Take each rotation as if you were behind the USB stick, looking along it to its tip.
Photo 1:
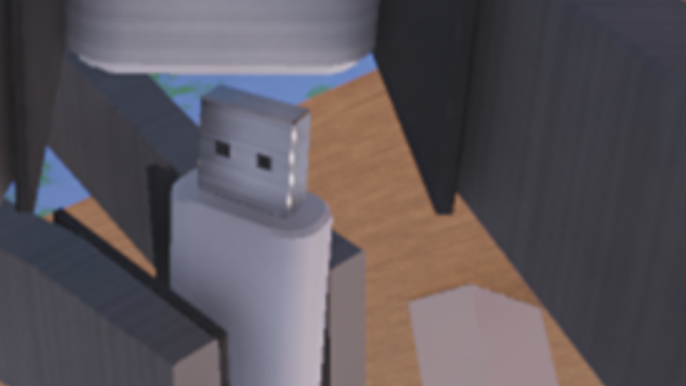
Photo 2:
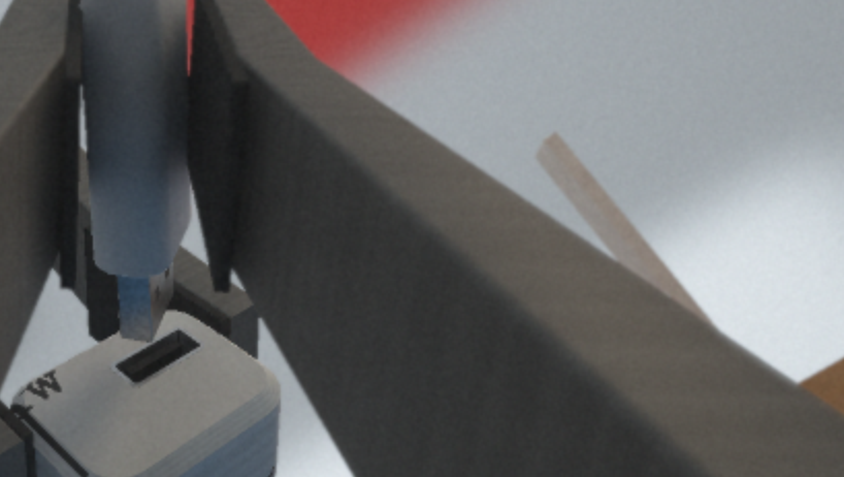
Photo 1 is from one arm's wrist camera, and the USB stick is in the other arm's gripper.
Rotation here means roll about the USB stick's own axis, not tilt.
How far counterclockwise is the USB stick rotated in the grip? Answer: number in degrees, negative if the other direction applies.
-18.7
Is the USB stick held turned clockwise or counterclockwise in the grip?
Clockwise
